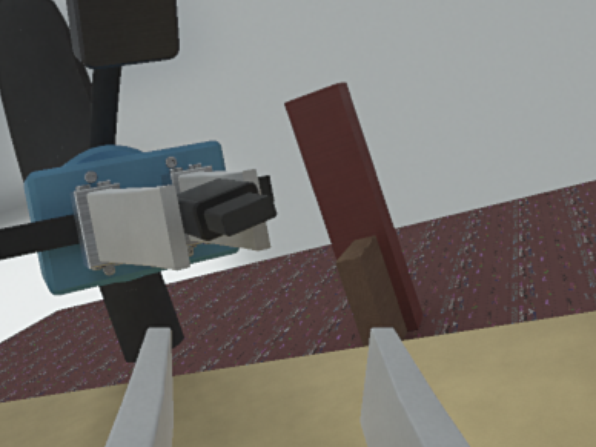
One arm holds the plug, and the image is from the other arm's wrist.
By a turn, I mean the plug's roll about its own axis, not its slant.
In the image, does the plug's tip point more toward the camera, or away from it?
toward
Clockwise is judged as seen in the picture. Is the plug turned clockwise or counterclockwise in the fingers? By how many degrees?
counterclockwise, 9 degrees
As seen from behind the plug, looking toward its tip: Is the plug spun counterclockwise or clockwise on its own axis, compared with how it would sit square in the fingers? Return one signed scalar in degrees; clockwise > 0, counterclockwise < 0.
9
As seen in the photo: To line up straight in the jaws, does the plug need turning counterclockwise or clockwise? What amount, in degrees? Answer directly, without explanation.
clockwise, 9 degrees
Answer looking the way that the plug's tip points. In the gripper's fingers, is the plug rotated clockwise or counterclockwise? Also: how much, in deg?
clockwise, 9 degrees
